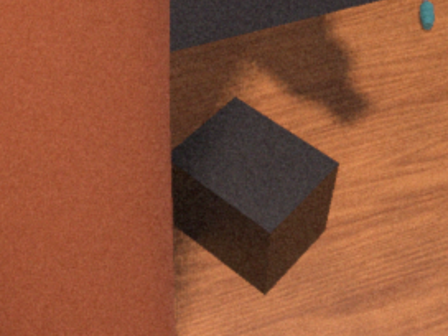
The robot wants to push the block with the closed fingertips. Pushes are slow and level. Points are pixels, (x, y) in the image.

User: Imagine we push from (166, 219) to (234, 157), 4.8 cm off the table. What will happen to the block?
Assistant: It slides, and turns clockwise by about 35° (seen from above).
